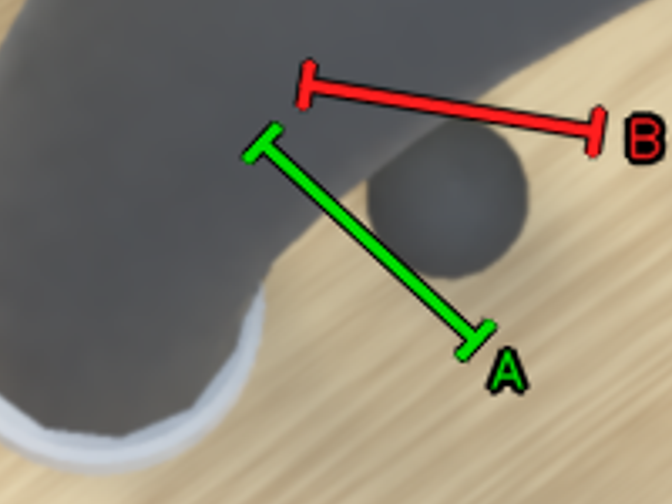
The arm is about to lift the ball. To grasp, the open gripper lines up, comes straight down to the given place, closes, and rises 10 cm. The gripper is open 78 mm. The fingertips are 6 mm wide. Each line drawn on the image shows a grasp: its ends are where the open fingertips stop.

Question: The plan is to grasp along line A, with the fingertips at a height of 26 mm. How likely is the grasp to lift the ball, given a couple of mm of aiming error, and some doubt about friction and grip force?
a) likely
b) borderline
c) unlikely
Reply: c
